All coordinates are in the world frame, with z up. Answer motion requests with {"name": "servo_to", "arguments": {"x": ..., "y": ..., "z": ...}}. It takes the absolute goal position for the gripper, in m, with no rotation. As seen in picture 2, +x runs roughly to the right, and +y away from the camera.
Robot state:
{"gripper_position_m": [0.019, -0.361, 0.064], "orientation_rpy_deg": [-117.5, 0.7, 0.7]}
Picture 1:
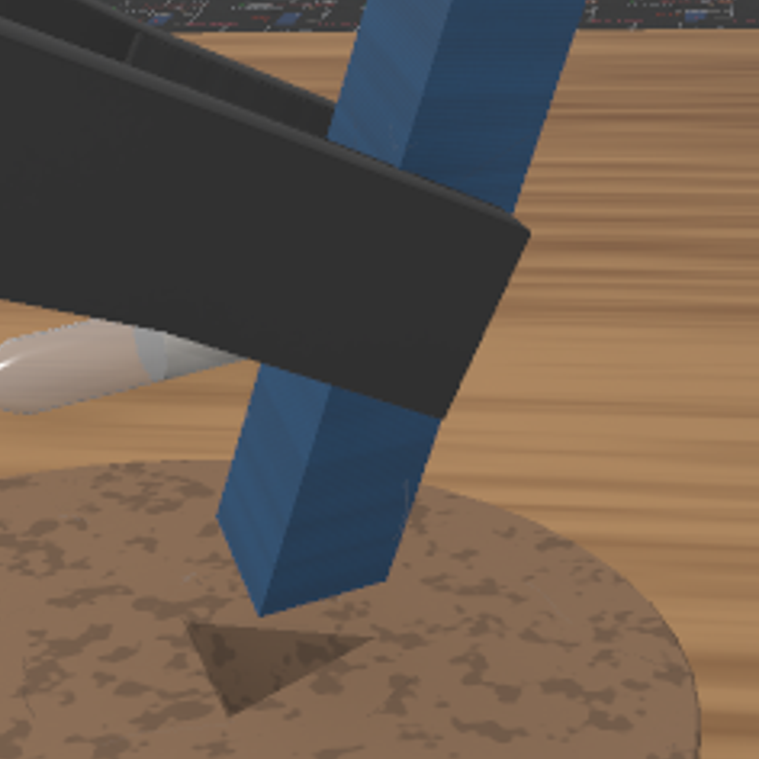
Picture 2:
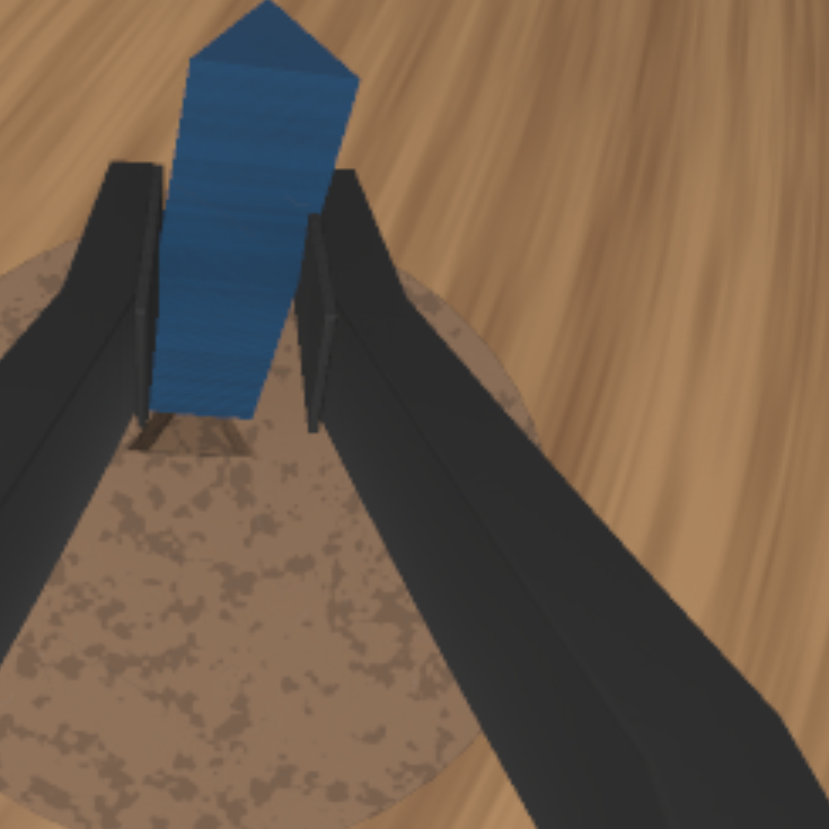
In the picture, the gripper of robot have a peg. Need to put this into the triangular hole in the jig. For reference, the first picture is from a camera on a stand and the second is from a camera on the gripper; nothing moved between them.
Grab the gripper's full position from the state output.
[0.019, -0.361, 0.064]
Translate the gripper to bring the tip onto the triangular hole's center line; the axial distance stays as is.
{"name": "servo_to", "arguments": {"x": 0.019, "y": -0.364, "z": 0.064}}
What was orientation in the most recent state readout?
[-117.5, 0.7, 0.7]
